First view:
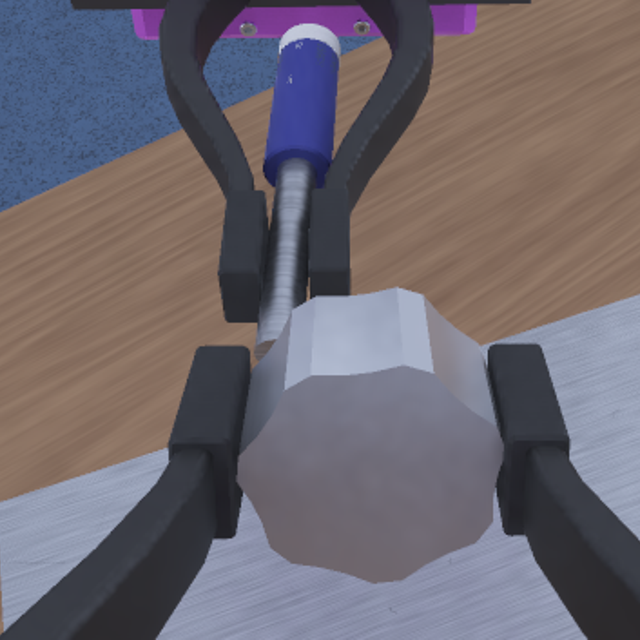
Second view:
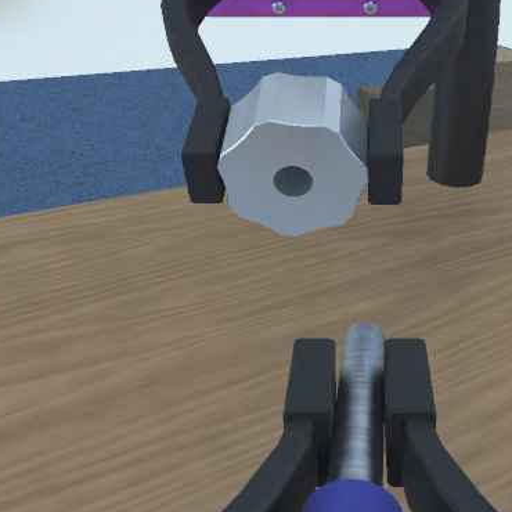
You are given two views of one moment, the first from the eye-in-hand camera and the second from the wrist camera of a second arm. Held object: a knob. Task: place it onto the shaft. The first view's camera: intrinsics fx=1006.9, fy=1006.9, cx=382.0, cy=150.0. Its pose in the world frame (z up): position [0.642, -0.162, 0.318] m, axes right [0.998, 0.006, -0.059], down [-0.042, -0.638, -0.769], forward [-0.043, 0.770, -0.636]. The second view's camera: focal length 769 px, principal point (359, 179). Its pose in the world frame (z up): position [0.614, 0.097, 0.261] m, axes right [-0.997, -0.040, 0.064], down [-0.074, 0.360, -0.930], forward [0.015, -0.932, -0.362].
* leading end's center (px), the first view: (369, 388)
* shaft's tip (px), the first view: (278, 354)
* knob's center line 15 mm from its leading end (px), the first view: (372, 453)
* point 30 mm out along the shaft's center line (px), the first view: (262, 502)
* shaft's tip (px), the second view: (364, 341)
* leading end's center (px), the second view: (293, 181)
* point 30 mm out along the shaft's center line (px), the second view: (368, 277)
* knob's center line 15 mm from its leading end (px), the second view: (297, 143)
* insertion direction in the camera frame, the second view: [-0.04, 0.33, -0.94]
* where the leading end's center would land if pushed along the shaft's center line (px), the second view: (277, 225)
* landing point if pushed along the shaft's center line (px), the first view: (372, 259)
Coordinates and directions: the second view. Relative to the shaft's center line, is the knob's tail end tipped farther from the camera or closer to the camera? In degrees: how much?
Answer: 19° closer
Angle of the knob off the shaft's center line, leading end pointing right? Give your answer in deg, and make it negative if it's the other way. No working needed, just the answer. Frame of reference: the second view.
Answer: 6
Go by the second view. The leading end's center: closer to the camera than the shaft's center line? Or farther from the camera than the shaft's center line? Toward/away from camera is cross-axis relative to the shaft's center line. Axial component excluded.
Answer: closer
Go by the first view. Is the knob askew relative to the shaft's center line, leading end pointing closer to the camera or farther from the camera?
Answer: farther
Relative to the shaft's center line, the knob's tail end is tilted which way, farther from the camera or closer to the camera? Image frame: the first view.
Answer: closer
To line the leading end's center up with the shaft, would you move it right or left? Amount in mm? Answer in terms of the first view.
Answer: 15.6 mm left
